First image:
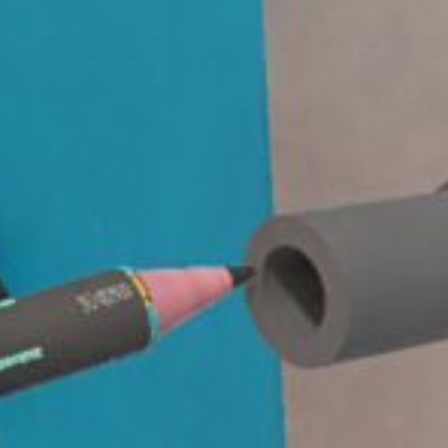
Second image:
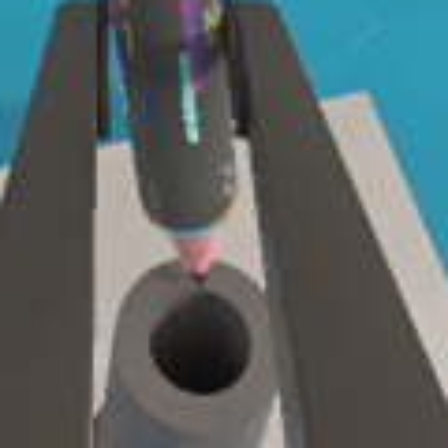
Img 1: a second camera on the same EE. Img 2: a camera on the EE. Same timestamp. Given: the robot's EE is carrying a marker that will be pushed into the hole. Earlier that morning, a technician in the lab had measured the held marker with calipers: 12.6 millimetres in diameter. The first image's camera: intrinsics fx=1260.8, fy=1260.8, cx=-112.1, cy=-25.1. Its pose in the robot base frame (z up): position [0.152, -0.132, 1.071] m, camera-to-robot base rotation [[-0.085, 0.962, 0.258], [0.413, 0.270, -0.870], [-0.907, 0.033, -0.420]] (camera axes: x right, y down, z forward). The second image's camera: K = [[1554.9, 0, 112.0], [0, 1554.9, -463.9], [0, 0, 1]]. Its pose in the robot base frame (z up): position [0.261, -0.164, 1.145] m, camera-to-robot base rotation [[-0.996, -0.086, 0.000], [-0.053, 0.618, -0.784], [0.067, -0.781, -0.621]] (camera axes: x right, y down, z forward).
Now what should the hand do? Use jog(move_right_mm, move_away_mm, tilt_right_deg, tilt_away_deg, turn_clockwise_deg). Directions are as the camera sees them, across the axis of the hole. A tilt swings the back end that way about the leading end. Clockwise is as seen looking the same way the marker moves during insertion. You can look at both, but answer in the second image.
jog(1.6, -7.0, 10, -1, 0)

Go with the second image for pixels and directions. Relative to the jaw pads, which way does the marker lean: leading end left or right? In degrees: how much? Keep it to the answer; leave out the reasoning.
5.9° right
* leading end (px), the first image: (253, 270)
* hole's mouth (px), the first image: (292, 291)
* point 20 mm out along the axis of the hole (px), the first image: (184, 310)
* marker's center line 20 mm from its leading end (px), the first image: (141, 305)
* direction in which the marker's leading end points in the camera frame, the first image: [0.93, -0.18, 0.32]
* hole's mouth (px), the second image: (199, 341)
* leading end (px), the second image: (200, 281)
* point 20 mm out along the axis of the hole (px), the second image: (216, 265)
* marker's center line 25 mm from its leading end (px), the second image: (185, 172)
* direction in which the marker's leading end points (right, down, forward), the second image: [0.10, 0.82, 0.57]
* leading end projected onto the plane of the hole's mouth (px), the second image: (199, 286)
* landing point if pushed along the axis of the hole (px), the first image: (260, 269)
